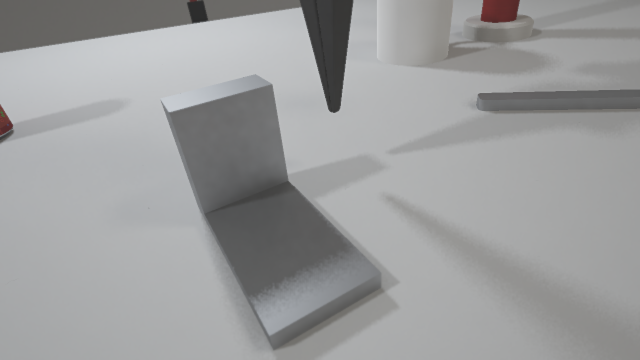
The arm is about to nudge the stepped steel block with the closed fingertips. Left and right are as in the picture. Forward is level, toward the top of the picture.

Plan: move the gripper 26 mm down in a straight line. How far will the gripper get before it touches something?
All the way
